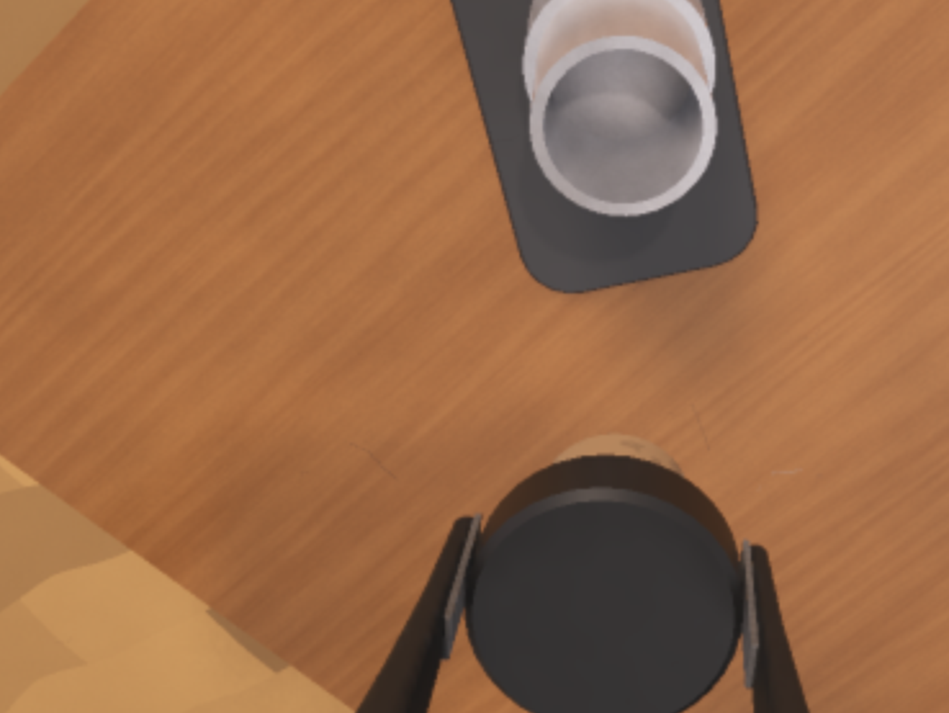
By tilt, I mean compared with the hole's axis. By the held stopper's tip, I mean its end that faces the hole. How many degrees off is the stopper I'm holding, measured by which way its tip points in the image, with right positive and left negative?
3°

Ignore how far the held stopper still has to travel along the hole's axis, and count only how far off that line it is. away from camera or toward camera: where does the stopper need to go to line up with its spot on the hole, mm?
toward camera, 34.7 mm

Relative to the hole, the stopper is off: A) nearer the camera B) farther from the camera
B

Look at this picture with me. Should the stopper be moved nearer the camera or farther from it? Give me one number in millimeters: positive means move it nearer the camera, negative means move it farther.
+34.7 mm

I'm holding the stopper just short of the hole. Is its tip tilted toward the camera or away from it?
Away from the camera.

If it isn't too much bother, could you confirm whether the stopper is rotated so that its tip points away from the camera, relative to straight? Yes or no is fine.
Yes

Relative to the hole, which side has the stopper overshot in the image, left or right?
Left

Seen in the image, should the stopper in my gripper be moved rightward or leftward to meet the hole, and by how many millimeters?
Rightward, 3.1 mm

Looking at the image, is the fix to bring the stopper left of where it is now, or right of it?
The fix is to bring it right.
